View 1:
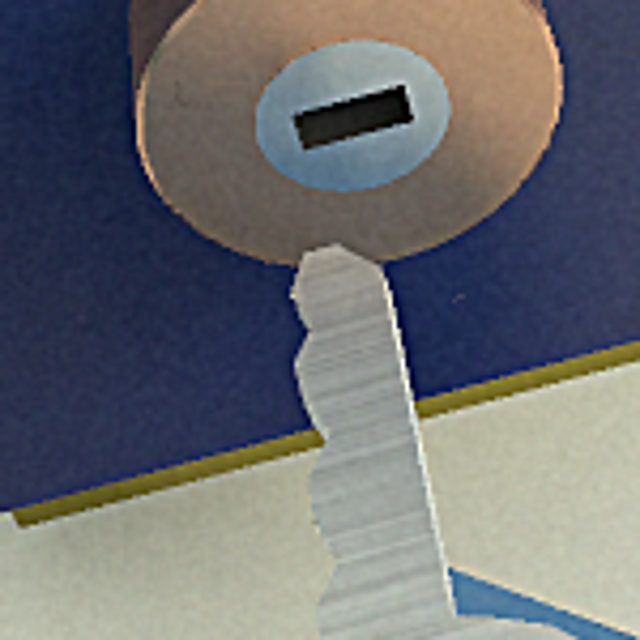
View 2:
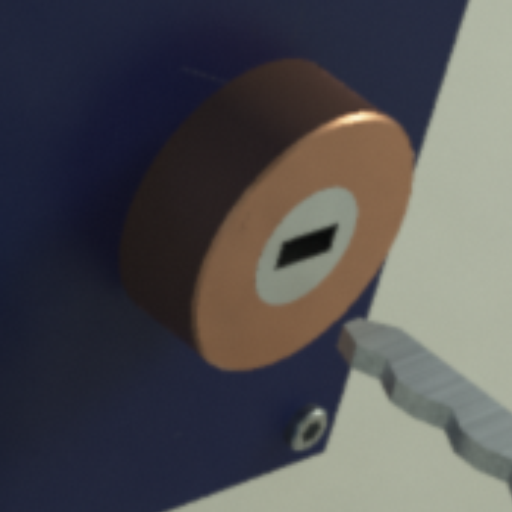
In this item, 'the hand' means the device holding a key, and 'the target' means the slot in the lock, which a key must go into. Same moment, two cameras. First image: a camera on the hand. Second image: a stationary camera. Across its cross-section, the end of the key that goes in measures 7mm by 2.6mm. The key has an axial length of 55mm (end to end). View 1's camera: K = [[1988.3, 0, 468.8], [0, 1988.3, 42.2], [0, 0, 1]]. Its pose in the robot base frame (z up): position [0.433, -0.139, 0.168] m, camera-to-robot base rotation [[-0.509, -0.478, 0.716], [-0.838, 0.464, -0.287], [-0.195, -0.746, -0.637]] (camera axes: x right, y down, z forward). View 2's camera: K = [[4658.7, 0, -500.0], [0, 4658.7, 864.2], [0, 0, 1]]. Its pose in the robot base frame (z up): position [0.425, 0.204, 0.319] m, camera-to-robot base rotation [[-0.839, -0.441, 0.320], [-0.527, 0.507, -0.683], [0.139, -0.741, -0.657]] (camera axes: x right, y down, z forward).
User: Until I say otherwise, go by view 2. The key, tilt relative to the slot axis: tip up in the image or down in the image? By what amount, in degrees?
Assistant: 0°
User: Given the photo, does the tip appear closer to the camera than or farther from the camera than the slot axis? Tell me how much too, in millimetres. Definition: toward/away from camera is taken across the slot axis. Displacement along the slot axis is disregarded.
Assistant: Closer, 2 mm
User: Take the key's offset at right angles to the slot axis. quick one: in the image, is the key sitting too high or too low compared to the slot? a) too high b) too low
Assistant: b
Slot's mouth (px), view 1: (353, 117)
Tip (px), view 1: (325, 263)
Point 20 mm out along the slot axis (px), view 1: (396, 337)
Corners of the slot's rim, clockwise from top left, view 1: (290, 114), (403, 84), (414, 120), (303, 150)
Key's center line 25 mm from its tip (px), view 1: (383, 591)
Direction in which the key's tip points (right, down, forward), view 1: [-0.18, -0.61, 0.77]
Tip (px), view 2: (348, 332)
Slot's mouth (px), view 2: (306, 246)
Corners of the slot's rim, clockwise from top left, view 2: (282, 241), (338, 222), (329, 250), (273, 270)
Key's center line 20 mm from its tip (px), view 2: (500, 448)
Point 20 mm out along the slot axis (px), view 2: (454, 358)
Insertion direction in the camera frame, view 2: [-0.59, -0.59, 0.54]
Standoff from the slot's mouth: 10 mm
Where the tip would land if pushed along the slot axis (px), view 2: (273, 274)
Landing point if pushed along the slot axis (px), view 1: (307, 155)
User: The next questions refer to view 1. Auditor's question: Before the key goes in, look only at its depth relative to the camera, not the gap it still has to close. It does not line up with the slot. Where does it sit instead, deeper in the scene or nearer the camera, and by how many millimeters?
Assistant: Deeper in the scene, 3 mm
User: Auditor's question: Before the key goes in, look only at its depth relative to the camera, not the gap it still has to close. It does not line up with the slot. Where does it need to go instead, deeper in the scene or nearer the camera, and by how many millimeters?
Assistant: Nearer the camera, 3 mm
